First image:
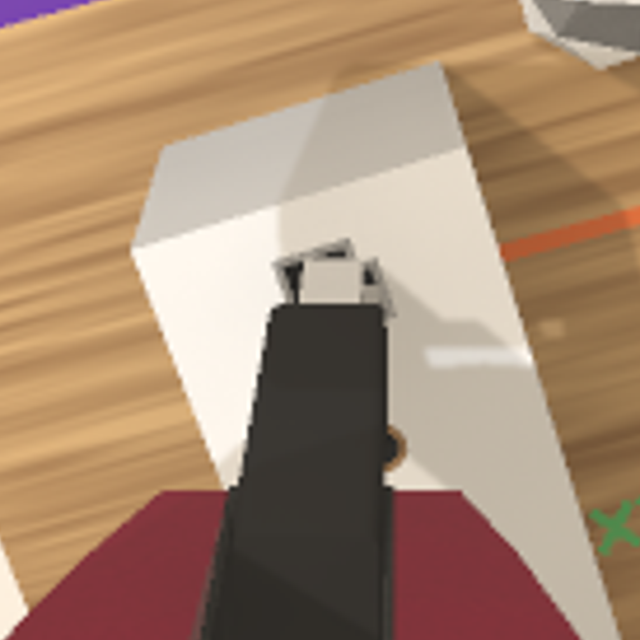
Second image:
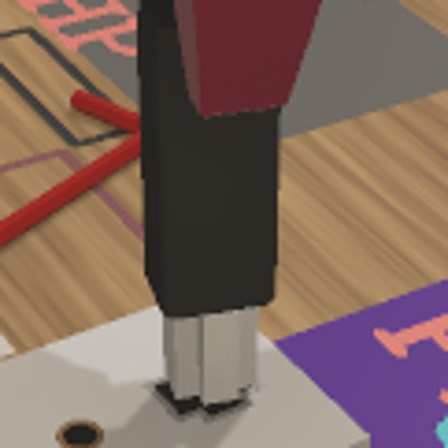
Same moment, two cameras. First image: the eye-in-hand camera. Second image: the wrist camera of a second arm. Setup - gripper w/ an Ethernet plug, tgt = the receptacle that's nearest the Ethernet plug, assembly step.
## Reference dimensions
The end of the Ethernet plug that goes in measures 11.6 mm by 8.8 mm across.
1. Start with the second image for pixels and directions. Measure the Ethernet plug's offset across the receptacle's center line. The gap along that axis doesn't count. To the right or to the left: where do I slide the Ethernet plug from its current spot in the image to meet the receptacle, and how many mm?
To the left, 1 mm
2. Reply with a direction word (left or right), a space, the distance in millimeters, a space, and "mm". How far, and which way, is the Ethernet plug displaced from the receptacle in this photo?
right 1 mm
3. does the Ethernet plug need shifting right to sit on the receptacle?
no
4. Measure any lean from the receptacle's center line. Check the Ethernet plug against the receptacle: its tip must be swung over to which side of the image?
Left
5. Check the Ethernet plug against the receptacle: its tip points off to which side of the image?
Right
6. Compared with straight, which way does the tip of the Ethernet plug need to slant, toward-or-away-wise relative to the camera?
Away from the camera
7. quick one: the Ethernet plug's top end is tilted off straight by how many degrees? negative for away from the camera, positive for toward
-3°
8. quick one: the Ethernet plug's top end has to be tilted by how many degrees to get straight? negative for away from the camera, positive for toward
+3°
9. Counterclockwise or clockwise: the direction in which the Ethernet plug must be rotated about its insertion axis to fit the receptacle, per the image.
counterclockwise
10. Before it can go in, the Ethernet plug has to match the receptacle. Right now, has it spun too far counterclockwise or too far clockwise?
clockwise
